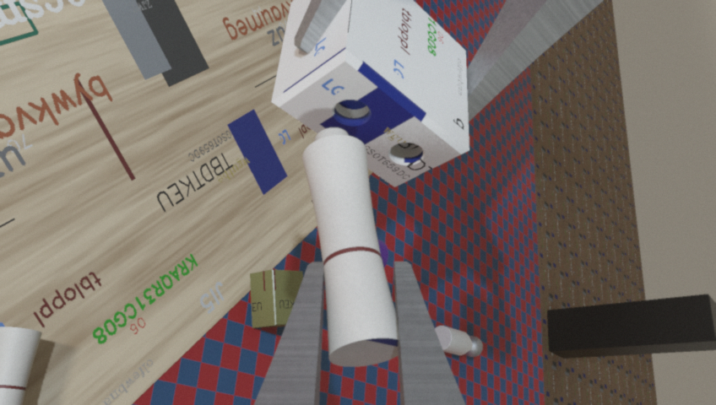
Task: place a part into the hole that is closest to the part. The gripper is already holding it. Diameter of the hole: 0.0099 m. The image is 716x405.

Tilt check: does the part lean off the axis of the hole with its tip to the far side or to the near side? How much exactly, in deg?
near side, 1 degree
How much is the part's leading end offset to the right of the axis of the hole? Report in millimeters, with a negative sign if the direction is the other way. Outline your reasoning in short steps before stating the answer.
Tip at (331, 138), hole at (351, 113)
Gap along the axis ≈ 9.7 mm
Pushed straight in, it lands at (334, 111)
Its miss has a component of 16.8 px left
Scale that way ≈ 3.56 px/mm
Offset = 16.8 / 3.56 = 4.7 mm
Answer: -4.7
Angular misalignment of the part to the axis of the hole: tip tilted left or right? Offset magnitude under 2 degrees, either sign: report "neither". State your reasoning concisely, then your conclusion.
Tip at (331, 138)
50 mm back along its center line: (359, 307)
If it were straight, that would be at (311, 305)
The difference has a component of 48.7 px right
At about 4.35 px/mm, that's 48.7 / 4.35 = 11.2 mm
Its back end leans asin(11.2 / 50) = 13° that way, so its tip points left
Answer: left
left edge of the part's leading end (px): (315, 139)
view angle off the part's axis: 52 degrees
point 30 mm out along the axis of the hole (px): (342, 200)
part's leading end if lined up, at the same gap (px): (348, 139)
